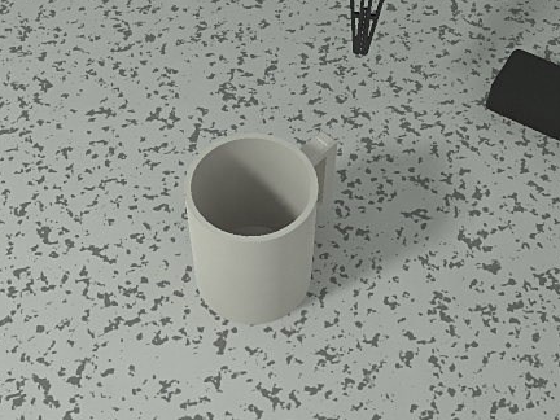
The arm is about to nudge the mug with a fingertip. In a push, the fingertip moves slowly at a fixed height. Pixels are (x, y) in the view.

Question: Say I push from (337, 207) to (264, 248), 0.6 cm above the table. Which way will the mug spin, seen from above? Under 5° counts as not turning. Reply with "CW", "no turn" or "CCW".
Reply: CCW
